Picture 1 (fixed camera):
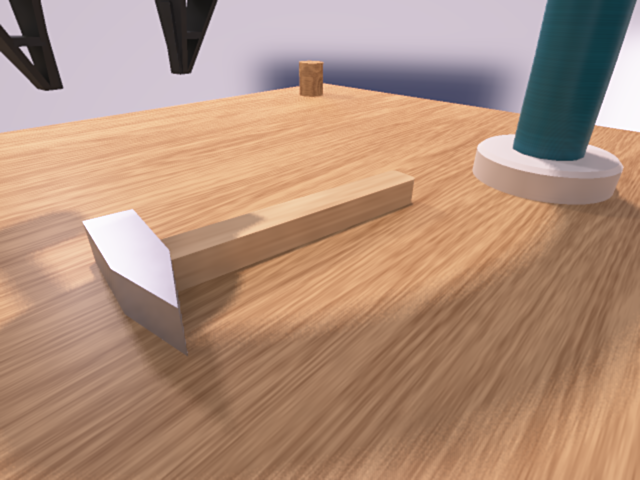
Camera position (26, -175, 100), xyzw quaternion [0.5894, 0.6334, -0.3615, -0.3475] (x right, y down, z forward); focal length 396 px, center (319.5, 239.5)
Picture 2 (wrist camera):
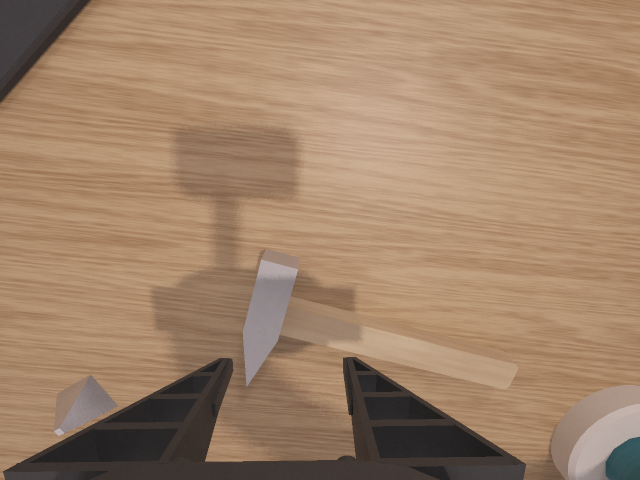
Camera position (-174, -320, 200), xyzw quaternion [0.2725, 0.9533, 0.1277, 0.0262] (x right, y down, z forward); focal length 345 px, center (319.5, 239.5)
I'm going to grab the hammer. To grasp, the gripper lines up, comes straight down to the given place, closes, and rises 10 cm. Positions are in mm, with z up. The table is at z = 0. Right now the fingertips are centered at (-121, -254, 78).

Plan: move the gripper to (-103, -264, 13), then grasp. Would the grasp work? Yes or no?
Yes
